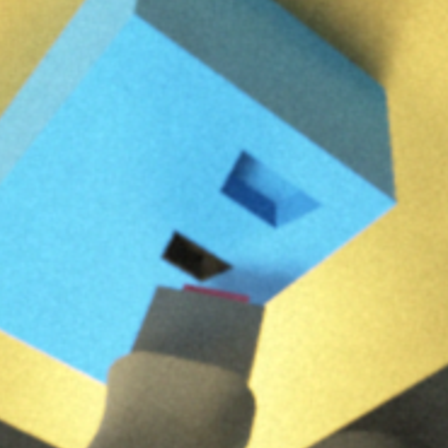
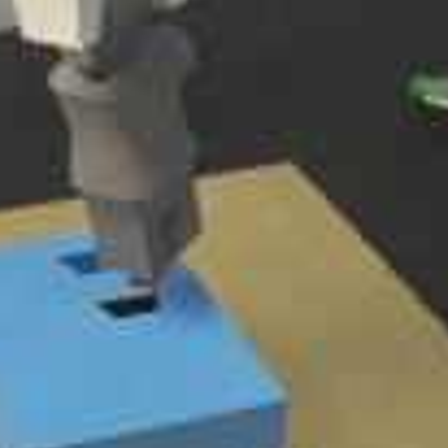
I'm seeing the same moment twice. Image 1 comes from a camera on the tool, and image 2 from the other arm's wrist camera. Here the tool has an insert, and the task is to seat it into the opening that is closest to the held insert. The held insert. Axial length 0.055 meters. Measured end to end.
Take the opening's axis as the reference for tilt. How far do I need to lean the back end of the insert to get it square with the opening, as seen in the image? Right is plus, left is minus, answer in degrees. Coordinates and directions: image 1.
9.5°
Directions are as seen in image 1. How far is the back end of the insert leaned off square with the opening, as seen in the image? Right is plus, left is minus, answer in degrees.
-9.5°
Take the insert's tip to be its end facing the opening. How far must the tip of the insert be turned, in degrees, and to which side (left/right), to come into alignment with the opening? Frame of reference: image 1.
9.5 degrees, left
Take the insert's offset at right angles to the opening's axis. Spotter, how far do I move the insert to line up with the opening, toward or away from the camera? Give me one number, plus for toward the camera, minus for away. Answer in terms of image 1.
+2.4 mm
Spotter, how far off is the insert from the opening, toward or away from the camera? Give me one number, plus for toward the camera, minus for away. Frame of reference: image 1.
-2.4 mm
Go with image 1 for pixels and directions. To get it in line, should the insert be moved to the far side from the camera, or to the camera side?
To the camera side, 2.4 mm.
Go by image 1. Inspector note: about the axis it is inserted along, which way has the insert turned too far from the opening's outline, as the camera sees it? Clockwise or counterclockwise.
counterclockwise
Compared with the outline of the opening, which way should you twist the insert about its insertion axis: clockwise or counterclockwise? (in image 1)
Twist it clockwise.
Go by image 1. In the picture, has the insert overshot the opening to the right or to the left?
It has overshot to the right.
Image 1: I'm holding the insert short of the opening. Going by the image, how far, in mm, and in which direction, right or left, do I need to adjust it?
3.4 mm, left
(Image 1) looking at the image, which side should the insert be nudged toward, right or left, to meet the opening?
left
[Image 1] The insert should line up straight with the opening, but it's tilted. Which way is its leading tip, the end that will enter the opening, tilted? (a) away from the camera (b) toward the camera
a
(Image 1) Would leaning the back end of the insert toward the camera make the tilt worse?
Yes
